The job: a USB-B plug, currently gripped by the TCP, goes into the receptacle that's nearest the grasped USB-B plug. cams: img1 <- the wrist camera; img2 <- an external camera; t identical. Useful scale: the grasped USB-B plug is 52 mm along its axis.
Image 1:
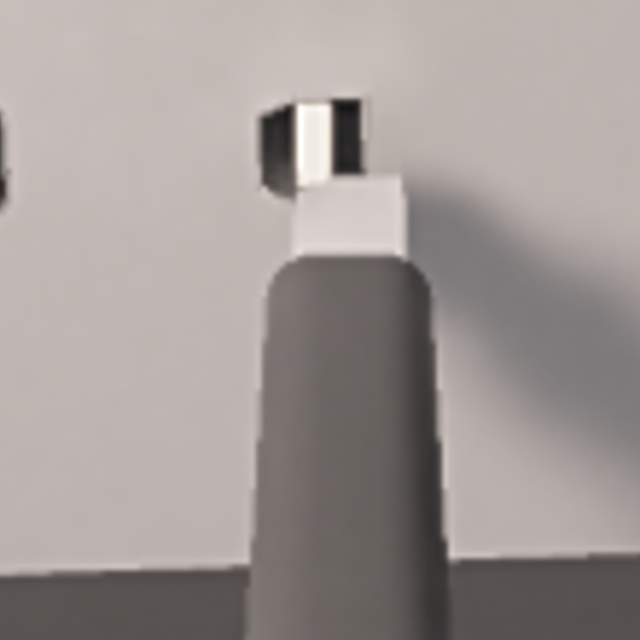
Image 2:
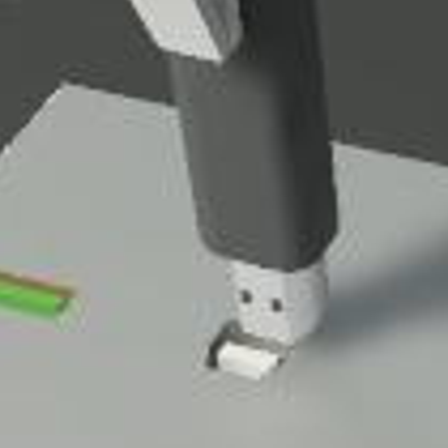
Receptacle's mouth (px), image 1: [314, 150]
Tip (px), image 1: [349, 224]
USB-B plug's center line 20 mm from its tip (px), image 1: [349, 421]
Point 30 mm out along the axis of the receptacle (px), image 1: [329, 431]
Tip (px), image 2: [282, 316]
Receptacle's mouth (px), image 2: [247, 350]
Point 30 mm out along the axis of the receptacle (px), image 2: [210, 124]
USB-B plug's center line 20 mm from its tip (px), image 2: [262, 174]
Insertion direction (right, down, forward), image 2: [0.03, 0.71, 0.70]
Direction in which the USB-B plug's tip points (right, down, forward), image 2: [0.02, 0.67, 0.74]
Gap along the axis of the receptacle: 4 mm
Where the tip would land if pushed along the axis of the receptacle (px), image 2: [286, 344]
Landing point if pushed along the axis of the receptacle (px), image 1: [346, 193]

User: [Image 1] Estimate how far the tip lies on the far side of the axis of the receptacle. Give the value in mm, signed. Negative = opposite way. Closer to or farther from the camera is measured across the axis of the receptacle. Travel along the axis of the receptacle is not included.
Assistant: 4

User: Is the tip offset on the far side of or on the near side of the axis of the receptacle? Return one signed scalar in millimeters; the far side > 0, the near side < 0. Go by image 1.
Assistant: 4

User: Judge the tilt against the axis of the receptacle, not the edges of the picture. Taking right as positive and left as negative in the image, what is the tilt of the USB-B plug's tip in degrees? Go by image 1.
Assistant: 3°

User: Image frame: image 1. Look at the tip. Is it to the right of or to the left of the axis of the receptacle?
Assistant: Right

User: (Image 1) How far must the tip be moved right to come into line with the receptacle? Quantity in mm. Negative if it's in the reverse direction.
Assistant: -2

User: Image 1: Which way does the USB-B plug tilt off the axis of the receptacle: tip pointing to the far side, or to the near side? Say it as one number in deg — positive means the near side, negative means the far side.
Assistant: 2
